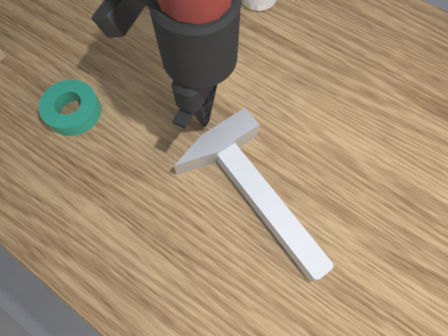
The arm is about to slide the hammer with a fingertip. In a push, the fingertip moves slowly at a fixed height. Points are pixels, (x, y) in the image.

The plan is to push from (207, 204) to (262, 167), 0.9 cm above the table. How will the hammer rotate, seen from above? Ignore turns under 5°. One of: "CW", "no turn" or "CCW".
CCW

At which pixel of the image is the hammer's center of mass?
(226, 146)

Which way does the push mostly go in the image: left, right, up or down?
right
